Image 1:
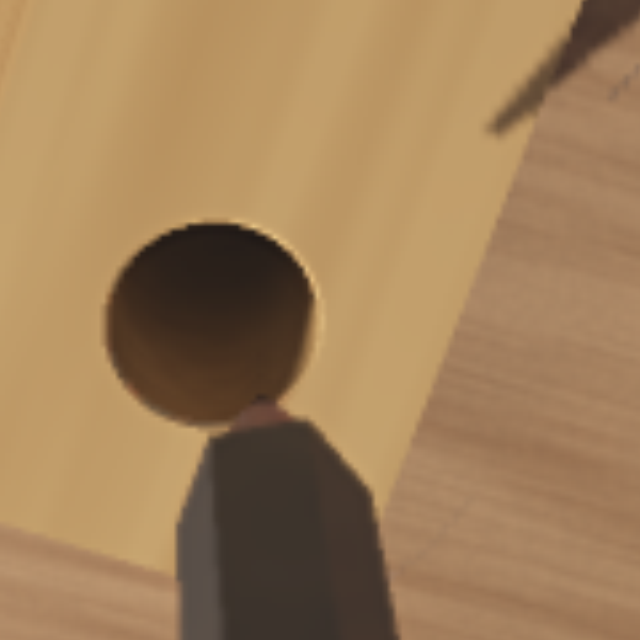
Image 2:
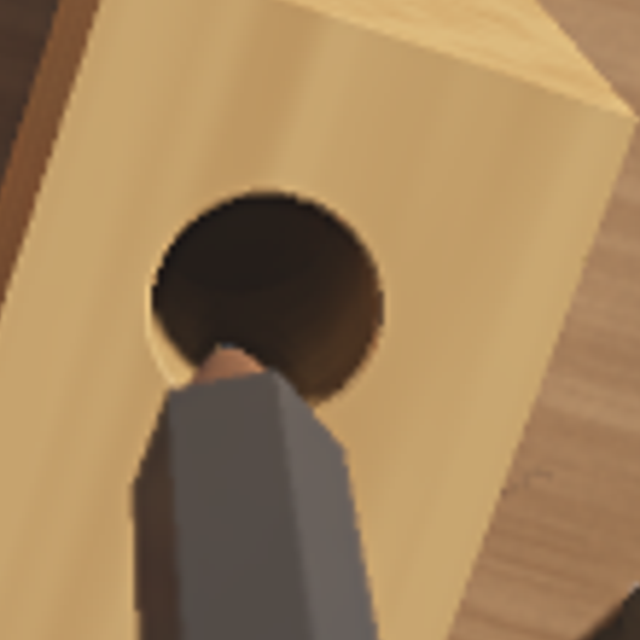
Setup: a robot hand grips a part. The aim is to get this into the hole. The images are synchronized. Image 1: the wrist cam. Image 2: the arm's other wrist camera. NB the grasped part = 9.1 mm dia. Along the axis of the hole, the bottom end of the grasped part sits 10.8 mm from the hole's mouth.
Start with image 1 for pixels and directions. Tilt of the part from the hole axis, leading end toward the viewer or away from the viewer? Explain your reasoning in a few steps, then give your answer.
If it were straight, the part would be seen about 22° from end-on
It's seen about 16° from end-on
Its tail end leans 22 - 16 = 6° toward the viewer, so its leading end points away from the viewer
So: Away
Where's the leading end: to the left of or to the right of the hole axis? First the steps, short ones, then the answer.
Leading end at [261, 404], hole at [213, 325]
Gap along the axis ≈ 10.8 mm
Pushed straight in, it lands at [256, 327]
Its miss has a component of 42.4 px to the right
Scale that way ≈ 19.1 px/mm
Offset = 42.4 / 19.1 = 2.2 mm
So: Right
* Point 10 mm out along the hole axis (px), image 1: [216, 395]
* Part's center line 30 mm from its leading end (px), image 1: [283, 603]
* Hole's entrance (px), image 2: [264, 309]
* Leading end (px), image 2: [225, 351]
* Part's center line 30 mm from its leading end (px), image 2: [248, 573]
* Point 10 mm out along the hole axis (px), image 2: [273, 351]
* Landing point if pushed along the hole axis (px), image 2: [217, 306]
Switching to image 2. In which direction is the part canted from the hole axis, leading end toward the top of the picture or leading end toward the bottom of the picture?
Up
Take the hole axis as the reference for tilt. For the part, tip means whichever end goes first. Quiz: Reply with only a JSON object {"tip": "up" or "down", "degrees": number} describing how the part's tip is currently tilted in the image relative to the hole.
{"tip": "up", "degrees": 5}
